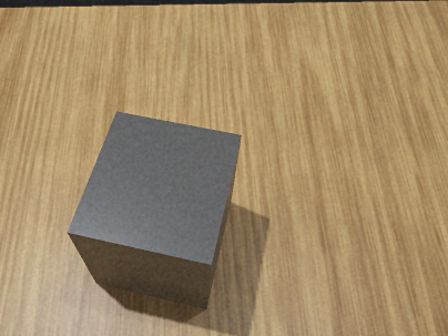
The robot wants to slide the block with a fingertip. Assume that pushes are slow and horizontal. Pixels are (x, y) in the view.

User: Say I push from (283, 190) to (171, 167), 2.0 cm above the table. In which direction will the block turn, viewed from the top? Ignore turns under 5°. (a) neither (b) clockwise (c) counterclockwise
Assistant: c
